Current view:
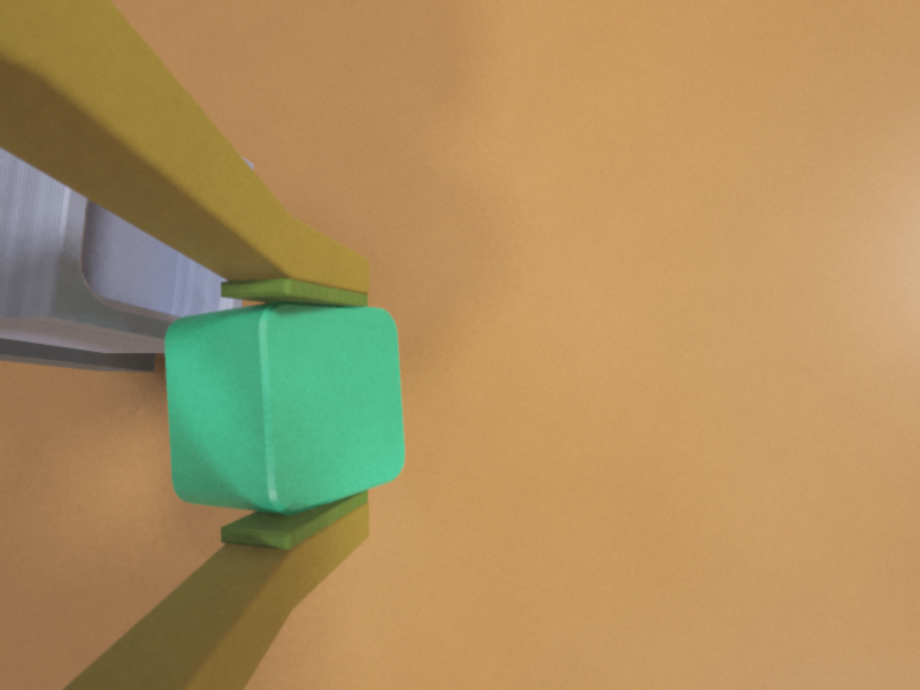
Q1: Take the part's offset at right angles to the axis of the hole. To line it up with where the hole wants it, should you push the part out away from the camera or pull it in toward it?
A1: Pull in
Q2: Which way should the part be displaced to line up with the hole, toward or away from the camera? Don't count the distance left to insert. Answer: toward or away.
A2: toward
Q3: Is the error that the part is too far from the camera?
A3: Yes
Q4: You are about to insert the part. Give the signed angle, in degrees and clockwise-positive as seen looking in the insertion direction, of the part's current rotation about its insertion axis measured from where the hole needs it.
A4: -8°
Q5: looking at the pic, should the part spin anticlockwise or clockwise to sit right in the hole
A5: clockwise
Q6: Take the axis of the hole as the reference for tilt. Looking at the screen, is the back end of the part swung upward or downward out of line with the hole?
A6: upward
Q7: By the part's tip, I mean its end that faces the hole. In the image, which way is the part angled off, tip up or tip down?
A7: Tip down
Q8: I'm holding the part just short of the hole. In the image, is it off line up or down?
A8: down
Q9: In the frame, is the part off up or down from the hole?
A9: down
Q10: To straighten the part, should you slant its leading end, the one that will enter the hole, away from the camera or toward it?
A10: toward
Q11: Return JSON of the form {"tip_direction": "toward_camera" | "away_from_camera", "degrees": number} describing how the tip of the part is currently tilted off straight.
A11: {"tip_direction": "away_from_camera", "degrees": 16}
